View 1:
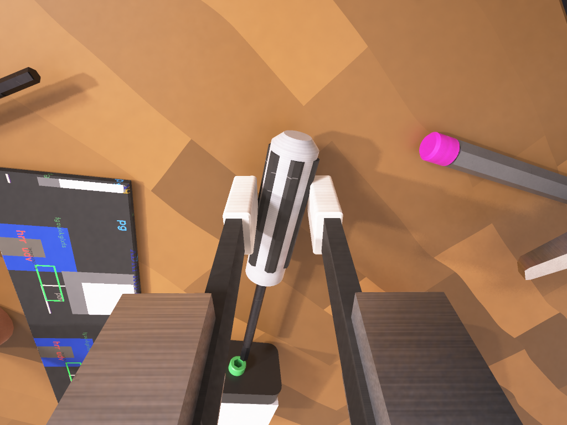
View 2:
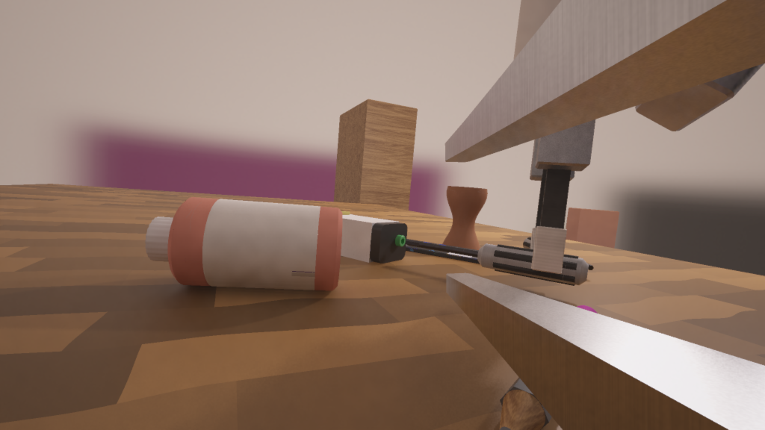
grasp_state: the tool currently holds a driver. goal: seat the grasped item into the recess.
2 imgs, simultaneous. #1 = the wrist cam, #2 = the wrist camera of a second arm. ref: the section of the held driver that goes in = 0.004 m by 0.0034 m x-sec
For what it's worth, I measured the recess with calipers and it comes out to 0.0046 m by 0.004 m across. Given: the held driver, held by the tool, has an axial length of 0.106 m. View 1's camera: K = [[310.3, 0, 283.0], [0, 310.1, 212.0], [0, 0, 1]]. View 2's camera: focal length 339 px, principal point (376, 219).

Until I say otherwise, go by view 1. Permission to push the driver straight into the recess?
No. Tilt the driver's rear end 4.0° to the right, pivoting on its tip. Twist it 6.2° anticlockwise, as seen from its rear end. Move the driver 1.5 mm to the left. Then slide it straight in.
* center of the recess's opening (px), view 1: (238, 363)
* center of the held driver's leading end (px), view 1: (243, 357)
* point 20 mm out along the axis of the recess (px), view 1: (248, 335)
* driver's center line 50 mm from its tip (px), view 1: (263, 277)
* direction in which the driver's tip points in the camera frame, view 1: [-0.21, 0.84, 0.50]
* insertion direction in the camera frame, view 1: [-0.28, 0.83, 0.49]
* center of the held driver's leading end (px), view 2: (407, 242)
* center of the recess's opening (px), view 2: (402, 241)
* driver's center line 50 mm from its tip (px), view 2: (480, 254)
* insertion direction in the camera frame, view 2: [-0.79, -0.12, 0.60]
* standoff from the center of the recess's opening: 4.6 mm
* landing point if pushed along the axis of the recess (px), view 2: (401, 241)
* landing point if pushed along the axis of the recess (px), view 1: (241, 363)
